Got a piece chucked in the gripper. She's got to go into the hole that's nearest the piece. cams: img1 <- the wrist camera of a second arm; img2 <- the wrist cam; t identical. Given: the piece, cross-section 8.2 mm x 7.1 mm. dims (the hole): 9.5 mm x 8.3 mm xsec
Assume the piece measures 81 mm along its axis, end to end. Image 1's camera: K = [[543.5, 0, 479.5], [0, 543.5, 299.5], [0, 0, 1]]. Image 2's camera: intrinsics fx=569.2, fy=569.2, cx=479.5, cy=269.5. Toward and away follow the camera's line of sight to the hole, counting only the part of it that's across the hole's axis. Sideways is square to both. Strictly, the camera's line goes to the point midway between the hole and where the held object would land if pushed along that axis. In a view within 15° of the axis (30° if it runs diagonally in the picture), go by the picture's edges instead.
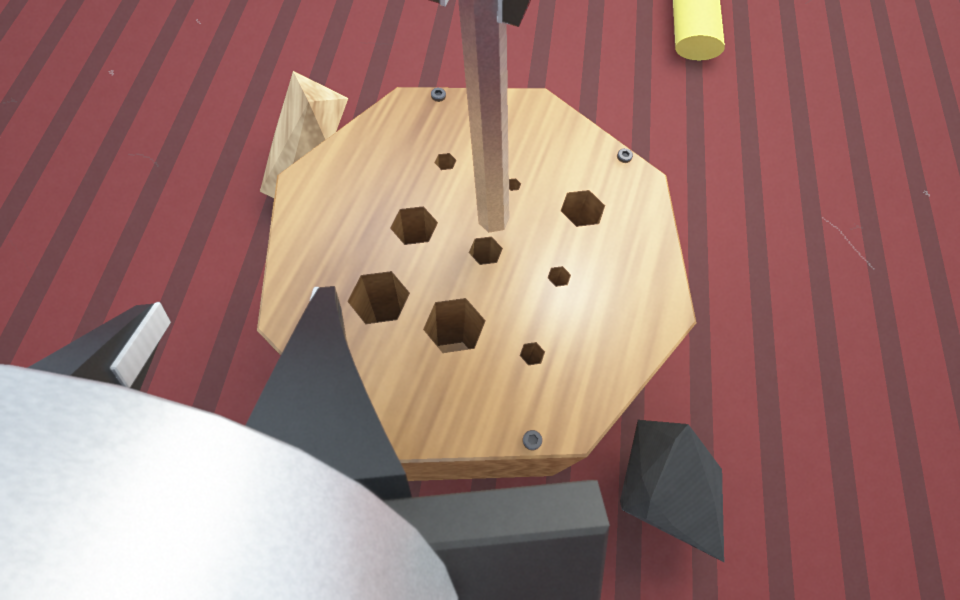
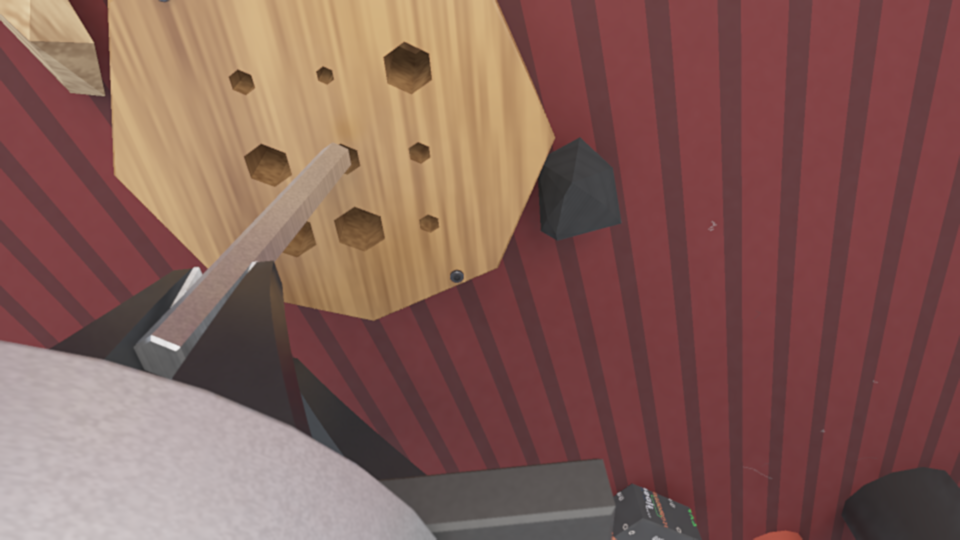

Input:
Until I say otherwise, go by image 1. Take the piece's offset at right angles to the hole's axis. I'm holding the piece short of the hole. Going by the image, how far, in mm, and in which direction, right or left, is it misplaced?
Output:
1.1 mm, right
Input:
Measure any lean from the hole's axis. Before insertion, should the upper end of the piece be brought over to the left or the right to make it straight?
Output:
right
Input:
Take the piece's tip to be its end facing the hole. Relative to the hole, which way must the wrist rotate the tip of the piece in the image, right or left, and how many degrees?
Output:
Left, 7 degrees
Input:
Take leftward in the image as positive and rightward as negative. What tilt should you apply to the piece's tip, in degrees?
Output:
7°
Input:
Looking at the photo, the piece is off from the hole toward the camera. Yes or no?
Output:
No
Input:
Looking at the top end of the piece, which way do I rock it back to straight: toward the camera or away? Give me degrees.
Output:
Toward the camera, 7°
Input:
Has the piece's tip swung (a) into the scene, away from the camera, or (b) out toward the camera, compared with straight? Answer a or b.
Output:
b
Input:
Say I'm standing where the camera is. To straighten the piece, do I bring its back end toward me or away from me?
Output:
Toward
